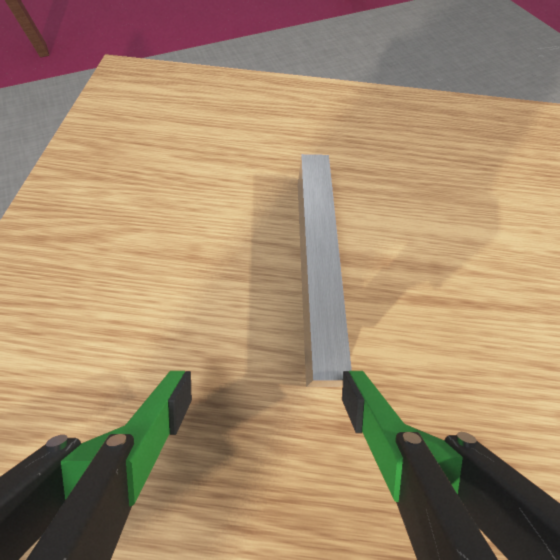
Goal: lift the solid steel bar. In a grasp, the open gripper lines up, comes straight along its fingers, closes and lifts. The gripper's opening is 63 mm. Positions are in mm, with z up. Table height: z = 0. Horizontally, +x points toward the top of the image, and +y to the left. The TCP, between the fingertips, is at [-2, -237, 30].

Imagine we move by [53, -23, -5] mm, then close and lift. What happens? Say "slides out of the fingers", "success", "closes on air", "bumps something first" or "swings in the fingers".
success
